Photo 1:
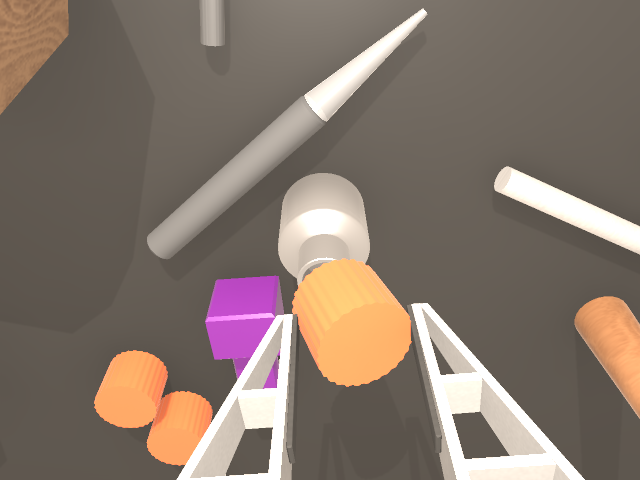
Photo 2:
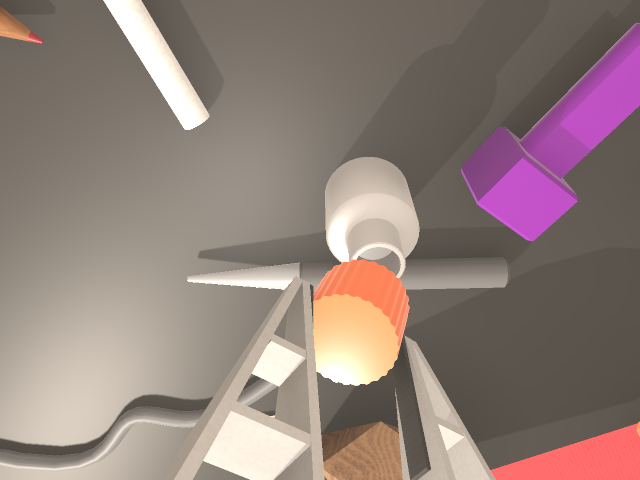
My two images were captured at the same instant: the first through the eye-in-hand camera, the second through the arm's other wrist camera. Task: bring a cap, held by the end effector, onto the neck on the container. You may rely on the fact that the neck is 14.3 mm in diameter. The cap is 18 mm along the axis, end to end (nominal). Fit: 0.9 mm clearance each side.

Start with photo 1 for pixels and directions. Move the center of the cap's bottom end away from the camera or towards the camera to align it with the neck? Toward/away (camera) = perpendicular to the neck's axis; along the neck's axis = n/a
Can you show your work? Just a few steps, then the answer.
Photo 1: leading end at (336, 298), neck at (324, 281)
Photo 2: leading end at (362, 301), neck at (377, 266)
Let g be the gap along the axis, d the offset away from photo 1's camera, and s the offset to the right in photo 1
s ≈ 2.7 mm
In photo 1 it looks 4.2 mm out along the axis: 0.59 g + 0.81 d - 0.01 s = 4.2
In photo 2 it looks 7.8 mm out along the axis: 0.59 g - 0.53 d - 0.61 s = 7.8
Solving: g = 12.5 mm, d = -3.9 mm
So: away
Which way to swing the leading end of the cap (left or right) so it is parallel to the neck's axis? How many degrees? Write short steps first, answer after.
Leading end at (336, 298)
10 mm back along its center line: (352, 324)
If it were straight, that would be at (338, 327)
The difference has a component of 14.7 px right
At about 4.56 px/mm, that's 14.7 / 4.56 = 3.2 mm
Its rear end leans asin(3.2 / 10) = 19° that way, so its leading end points left
So: right, 19°
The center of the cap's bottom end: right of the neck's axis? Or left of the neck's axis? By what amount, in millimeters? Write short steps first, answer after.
Leading end at (336, 298), neck at (324, 281)
Gap along the axis ≈ 12.4 mm
Pushed straight on, it lands at (334, 268)
Its miss has a component of 10.7 px right
Scale that way ≈ 3.91 px/mm
Offset = 10.7 / 3.91 = 2.7 mm
So: right, 2.7 mm
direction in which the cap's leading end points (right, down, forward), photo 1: [-0.33, -0.47, 0.82]
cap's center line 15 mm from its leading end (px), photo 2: (349, 334)
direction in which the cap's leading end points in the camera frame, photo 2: [0.26, -0.36, 0.89]
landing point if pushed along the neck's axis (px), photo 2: (359, 270)
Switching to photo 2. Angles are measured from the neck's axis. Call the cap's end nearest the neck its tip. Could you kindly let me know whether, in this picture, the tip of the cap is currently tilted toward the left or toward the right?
The tip is tilted toward the right.
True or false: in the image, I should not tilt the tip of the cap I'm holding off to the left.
False
